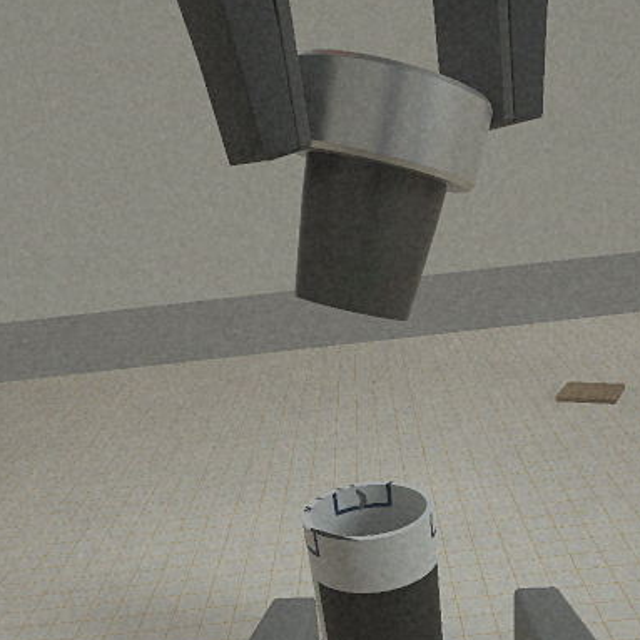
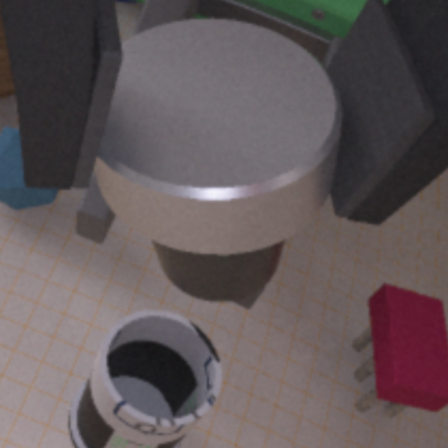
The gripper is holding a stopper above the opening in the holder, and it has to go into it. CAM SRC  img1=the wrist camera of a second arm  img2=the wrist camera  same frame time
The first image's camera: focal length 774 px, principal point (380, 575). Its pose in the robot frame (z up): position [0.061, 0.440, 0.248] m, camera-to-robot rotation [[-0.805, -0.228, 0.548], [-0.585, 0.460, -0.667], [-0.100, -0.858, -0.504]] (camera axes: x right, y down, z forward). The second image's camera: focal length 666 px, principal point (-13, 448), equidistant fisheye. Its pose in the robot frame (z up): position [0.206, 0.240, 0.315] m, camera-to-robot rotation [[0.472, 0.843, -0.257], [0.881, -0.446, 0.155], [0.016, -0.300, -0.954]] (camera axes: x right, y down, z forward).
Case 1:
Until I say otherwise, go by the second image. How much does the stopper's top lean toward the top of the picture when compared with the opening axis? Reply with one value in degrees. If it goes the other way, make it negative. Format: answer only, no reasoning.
1

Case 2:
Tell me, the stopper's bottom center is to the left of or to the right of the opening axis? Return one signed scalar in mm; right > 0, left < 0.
-0.4

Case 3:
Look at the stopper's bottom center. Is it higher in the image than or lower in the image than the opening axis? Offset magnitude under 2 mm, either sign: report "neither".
Higher

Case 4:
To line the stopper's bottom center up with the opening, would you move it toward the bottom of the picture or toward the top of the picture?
Down

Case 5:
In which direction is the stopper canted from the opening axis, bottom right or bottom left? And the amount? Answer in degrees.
Right, 19 degrees

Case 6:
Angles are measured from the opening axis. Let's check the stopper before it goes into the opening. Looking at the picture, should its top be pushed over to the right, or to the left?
Right
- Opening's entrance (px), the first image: (367, 508)
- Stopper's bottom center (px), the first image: (351, 307)
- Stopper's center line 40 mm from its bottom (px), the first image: (393, 84)
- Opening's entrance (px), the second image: (162, 365)
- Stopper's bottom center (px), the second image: (218, 248)
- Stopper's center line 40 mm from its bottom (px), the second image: (208, 93)
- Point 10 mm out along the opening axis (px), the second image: (172, 348)
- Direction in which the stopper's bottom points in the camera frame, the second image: [0.32, 0.30, 0.90]
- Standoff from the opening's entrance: 46.8 mm
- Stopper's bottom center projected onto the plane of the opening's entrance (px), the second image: (159, 353)
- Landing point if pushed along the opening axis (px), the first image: (375, 513)

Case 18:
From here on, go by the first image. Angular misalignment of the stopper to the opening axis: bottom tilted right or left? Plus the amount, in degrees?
Left, 18 degrees

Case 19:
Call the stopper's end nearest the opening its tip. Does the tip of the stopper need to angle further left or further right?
Further right
